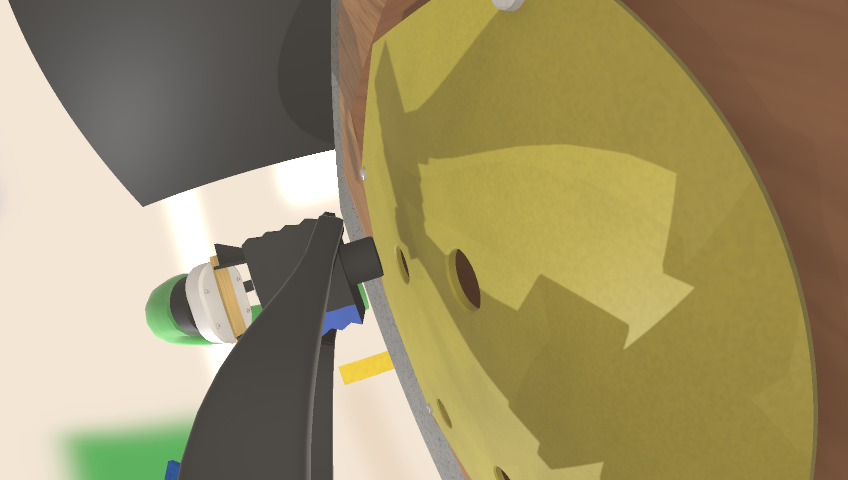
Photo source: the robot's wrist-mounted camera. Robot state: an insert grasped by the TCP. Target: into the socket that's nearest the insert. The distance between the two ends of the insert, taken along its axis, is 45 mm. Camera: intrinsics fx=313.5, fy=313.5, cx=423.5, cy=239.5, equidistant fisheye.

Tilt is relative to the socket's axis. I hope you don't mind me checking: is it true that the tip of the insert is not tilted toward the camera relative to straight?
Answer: No
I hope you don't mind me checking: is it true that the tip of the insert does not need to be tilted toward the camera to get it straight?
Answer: Yes
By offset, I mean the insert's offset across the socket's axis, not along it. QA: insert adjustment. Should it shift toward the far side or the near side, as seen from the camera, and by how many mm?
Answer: Far side, 19 mm
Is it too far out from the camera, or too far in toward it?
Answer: Too far in toward the camera, 19 mm.
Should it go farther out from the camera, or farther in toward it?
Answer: Farther out from the camera, 19 mm.
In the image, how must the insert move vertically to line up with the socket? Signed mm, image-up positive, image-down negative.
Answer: -6 mm
